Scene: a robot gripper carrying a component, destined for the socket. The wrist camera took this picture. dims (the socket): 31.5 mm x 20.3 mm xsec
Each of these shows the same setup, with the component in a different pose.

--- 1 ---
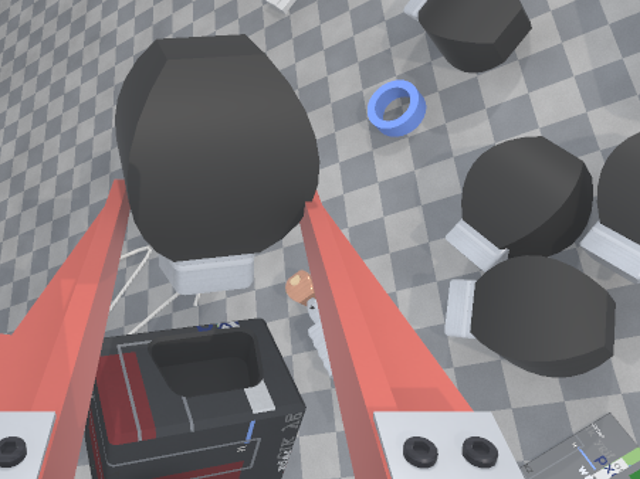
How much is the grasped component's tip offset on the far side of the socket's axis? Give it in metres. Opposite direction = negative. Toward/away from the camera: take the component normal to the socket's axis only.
0.0149
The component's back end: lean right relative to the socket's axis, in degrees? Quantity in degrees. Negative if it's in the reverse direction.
-9
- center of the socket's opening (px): (210, 360)
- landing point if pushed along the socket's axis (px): (201, 320)
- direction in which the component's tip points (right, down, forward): [0.01, 0.89, 0.45]
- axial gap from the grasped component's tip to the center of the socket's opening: 0.0184 m

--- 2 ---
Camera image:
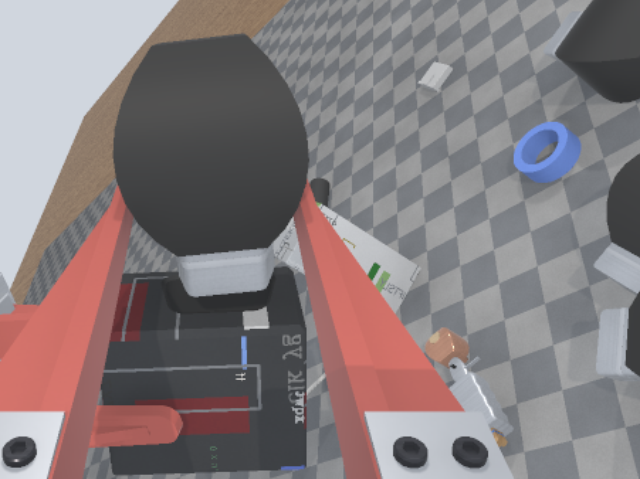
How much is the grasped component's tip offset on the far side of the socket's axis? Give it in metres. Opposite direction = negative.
-0.0007
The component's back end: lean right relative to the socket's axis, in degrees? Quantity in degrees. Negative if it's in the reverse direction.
-3
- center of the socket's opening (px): (218, 291)
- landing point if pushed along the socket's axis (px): (227, 292)
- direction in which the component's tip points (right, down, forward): [0.11, 0.96, 0.25]
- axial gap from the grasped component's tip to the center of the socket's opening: 0.0032 m

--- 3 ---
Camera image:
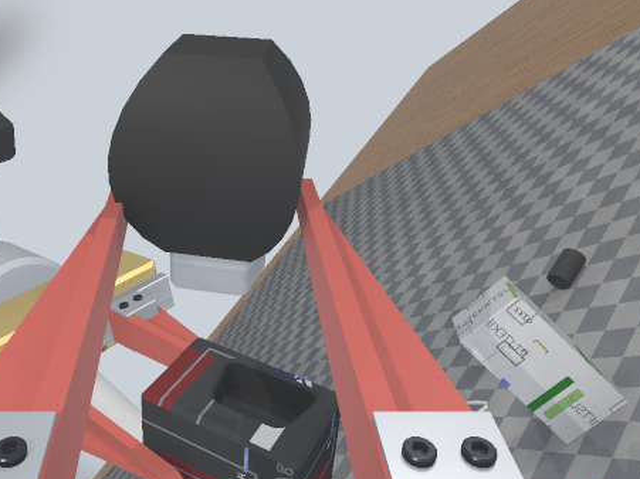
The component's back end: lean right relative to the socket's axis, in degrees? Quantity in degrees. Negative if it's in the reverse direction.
0
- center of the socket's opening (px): (260, 392)
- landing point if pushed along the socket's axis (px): (210, 390)
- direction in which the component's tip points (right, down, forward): [-0.02, 0.90, 0.44]
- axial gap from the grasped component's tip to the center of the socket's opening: 0.0430 m

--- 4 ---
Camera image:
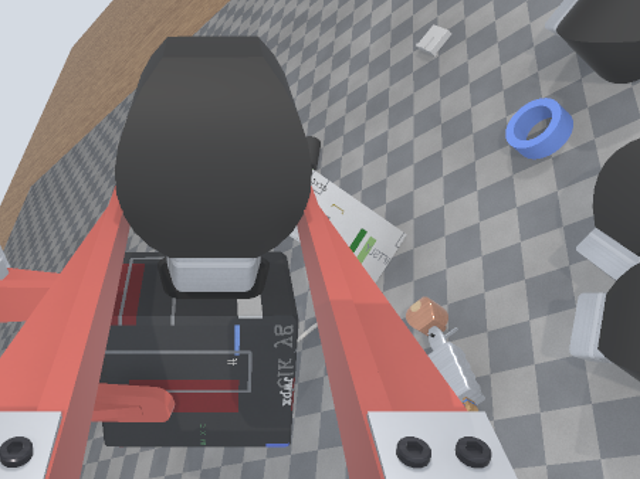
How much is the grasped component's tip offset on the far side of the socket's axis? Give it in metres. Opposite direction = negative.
0.0000
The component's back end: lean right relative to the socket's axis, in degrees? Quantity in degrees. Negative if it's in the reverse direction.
0
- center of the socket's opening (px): (213, 276)
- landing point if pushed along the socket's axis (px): (213, 276)
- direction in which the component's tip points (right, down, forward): [0.01, 0.89, 0.45]
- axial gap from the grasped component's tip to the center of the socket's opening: 0.0001 m

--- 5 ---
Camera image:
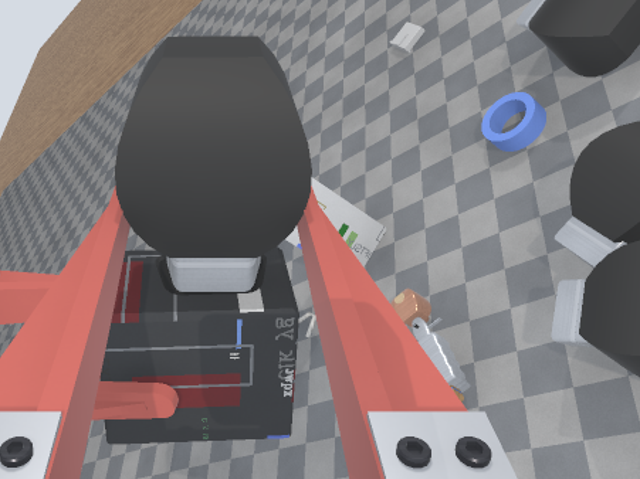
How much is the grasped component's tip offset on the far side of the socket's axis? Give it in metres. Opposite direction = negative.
-0.0023
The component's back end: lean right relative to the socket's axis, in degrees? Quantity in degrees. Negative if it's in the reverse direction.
0
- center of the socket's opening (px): (212, 272)
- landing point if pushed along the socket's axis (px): (213, 276)
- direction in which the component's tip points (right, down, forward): [0.01, 0.89, 0.45]
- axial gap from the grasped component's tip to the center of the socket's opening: 0.0001 m
